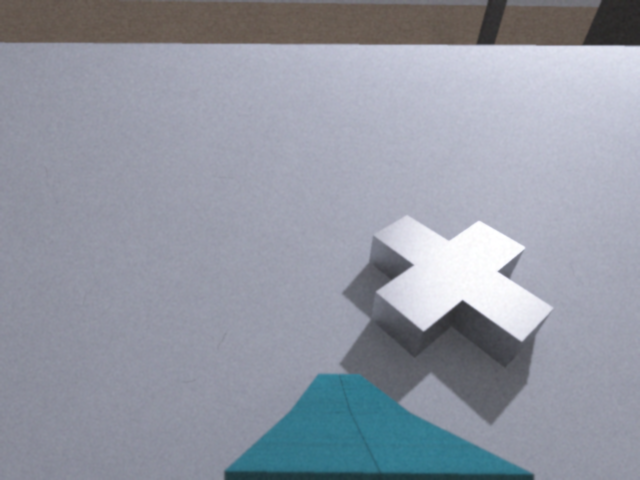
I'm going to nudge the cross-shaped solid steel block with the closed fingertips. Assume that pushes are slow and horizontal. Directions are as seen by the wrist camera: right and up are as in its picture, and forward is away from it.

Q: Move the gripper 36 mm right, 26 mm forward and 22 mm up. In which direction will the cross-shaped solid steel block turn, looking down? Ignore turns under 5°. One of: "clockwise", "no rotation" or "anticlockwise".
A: no rotation

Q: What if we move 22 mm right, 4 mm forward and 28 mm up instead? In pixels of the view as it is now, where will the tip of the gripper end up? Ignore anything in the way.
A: (397, 306)
